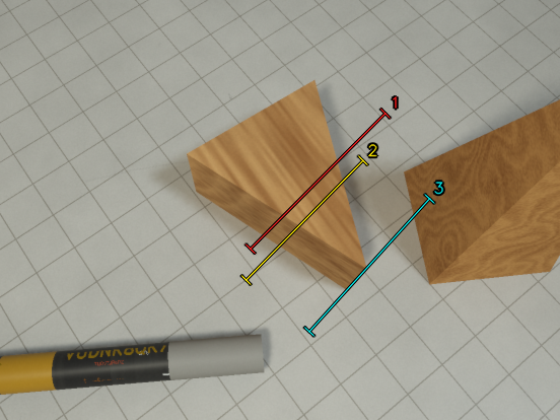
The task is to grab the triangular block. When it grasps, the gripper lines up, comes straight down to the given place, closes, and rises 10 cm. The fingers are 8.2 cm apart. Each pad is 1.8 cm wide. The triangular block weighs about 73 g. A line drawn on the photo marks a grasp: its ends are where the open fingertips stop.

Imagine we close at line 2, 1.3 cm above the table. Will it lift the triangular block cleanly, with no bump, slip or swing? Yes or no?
Yes
